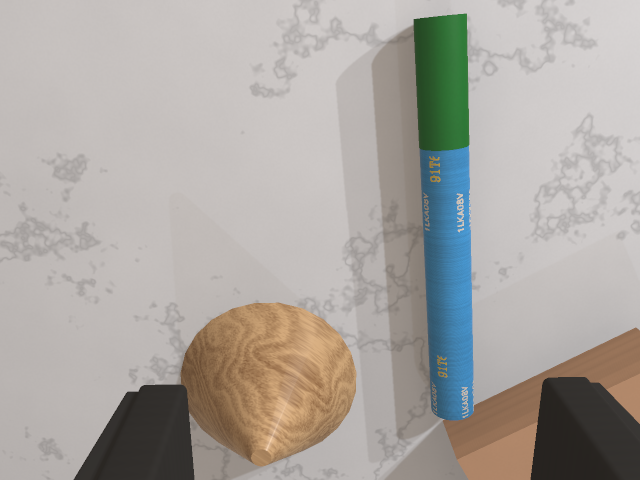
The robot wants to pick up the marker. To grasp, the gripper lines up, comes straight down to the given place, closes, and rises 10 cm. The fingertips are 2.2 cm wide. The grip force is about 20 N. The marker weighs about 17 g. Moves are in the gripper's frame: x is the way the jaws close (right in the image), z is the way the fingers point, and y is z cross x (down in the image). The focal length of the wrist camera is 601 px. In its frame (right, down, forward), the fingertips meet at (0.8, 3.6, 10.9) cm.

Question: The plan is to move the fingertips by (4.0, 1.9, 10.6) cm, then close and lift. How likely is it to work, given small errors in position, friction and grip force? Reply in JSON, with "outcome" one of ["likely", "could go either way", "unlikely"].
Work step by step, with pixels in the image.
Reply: Open fingertips: (360, 298) and (531, 295)
Their height above the table: 0.6 cm
Way in: clear.
The fingers overlap it by 1.0 cm from their tips.
Width at the pads: 1.7 cm
Once gripped, the pads press on it head-on.
Weight: about 17 g
Center of mass: (446, 231), 2.5 cm horizontally from the middle of where it's gripped
The pads can hold that.
Answer: {"outcome": "likely"}

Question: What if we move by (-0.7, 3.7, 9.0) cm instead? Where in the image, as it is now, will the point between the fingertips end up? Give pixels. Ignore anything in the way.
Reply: (318, 367)

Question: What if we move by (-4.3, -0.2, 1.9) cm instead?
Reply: (150, 380)
